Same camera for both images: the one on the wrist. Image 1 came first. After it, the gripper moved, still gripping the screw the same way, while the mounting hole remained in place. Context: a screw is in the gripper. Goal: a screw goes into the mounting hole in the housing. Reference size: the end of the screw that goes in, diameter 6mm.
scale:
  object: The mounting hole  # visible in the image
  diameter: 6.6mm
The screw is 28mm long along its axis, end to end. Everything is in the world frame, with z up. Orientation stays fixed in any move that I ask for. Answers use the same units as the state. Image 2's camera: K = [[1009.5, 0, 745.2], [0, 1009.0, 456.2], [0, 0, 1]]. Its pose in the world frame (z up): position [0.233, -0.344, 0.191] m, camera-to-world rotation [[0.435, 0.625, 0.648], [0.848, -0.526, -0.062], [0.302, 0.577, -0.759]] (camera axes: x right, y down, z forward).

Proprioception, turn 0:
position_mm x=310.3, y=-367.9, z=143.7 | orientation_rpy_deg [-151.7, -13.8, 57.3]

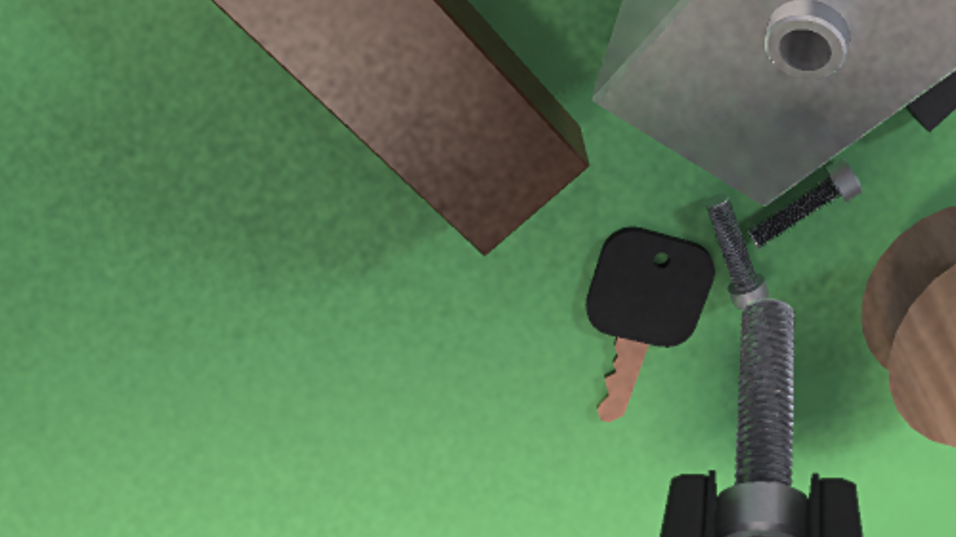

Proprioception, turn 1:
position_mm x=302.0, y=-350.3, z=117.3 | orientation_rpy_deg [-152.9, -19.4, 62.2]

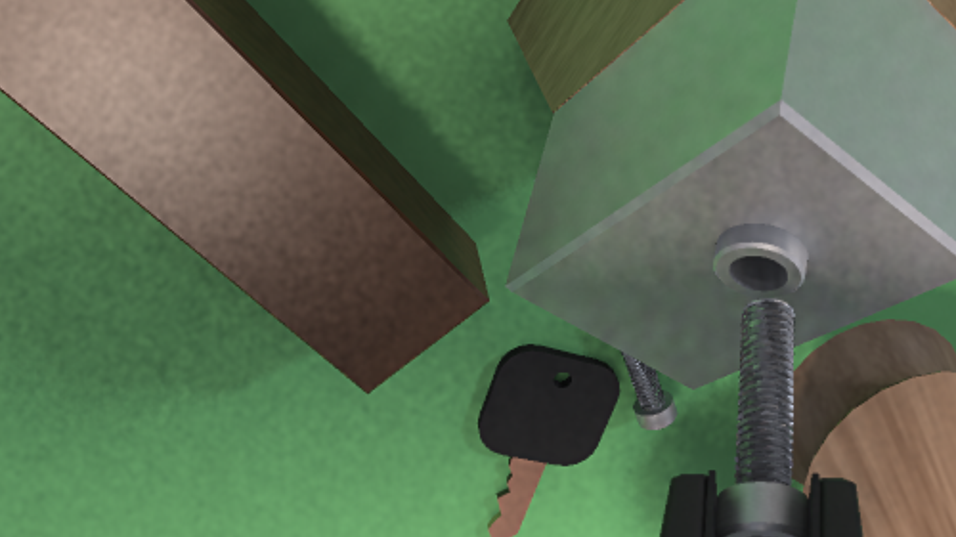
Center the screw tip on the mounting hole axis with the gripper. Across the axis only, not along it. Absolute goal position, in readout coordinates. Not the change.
x=299.0, y=-350.8, z=117.9
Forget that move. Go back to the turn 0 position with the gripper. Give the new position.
x=310.3, y=-367.9, z=143.7
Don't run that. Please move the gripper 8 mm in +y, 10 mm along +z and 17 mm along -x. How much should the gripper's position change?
x=-17.0, y=8.0, z=10.0
